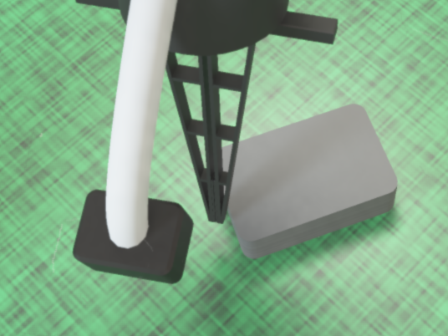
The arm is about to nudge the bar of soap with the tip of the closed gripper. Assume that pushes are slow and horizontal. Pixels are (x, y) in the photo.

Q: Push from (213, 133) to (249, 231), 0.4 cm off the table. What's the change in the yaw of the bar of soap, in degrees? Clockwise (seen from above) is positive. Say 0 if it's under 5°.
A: -39
